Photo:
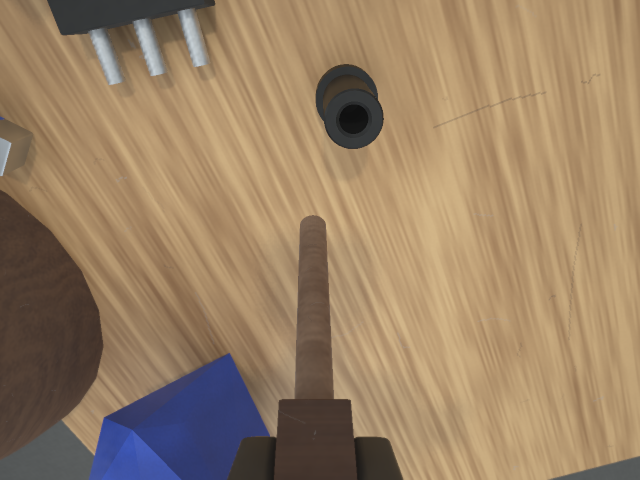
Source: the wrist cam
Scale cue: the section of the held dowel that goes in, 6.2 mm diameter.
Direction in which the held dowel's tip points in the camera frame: [-0.02, -0.61, 0.79]

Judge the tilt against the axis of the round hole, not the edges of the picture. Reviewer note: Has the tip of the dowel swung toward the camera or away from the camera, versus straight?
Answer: The tip has swung 12° toward the camera.

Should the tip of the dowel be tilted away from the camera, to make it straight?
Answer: Yes

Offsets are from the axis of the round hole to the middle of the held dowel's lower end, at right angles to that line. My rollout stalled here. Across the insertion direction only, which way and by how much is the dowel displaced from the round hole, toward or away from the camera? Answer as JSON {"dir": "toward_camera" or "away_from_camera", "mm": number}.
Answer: {"dir": "away_from_camera", "mm": 23}
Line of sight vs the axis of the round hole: 12 deg
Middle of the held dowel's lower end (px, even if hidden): x=312, y=225
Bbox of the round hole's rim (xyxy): [339, 105, 368, 134]
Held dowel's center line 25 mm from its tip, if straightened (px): x=311, y=279
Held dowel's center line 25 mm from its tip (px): x=313, y=299
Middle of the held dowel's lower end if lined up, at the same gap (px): x=354, y=122

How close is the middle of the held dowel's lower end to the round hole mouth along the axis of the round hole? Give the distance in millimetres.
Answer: Hard to tell from nearly end-on: about 0 to 11 mm. A side view would settle it.
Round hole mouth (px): x=353, y=120
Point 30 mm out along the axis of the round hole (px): x=367, y=157
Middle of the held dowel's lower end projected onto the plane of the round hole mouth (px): x=313, y=220
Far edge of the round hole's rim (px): x=355, y=134
